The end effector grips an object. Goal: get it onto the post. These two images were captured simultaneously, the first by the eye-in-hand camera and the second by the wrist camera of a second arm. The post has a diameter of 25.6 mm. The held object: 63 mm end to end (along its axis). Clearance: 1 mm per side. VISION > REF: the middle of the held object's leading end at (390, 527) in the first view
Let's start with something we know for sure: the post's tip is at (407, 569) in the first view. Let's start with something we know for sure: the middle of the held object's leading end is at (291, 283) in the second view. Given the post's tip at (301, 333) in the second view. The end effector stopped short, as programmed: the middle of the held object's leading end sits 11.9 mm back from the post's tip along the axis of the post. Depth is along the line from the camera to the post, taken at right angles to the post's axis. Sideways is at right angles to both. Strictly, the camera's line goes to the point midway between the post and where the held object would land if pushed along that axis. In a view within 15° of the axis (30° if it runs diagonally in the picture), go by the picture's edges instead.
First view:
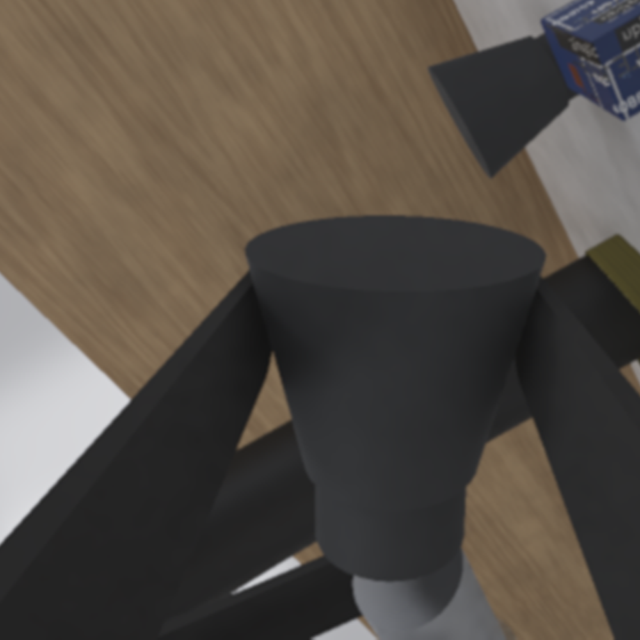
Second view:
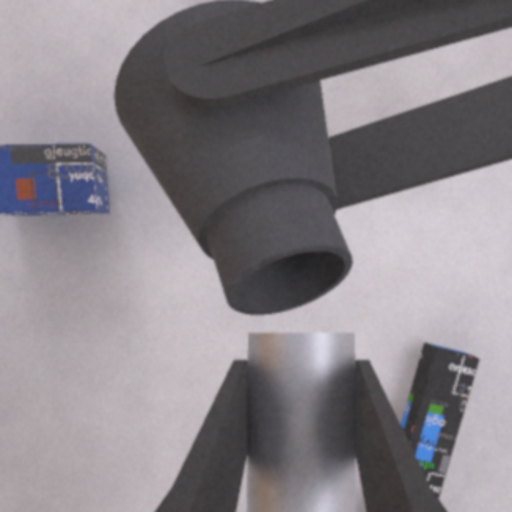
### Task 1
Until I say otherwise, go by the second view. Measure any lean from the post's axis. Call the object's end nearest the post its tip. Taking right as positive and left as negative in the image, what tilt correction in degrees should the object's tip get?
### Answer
-18.6°
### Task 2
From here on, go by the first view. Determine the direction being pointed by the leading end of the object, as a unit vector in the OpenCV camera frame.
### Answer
[-0.02, 0.98, 0.20]
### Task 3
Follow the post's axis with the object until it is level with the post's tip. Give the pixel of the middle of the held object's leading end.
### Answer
(407, 558)
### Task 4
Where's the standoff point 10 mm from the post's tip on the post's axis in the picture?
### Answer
(392, 543)
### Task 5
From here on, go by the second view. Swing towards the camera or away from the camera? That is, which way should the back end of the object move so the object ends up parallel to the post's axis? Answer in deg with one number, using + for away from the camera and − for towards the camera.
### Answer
-20.9
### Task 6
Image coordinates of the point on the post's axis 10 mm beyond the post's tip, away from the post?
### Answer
(301, 291)
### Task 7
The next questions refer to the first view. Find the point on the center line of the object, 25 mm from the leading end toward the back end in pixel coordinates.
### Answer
(392, 421)
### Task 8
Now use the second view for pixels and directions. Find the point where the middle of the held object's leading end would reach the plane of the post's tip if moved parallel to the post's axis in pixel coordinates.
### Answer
(291, 333)
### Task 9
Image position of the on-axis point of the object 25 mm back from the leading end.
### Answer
(260, 200)
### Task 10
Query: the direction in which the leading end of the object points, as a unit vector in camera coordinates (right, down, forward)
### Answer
[0.33, 0.87, -0.37]
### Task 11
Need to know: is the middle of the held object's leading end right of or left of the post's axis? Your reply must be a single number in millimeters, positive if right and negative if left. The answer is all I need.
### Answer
-2.5
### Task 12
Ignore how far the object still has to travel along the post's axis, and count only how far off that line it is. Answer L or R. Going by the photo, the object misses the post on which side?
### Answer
L
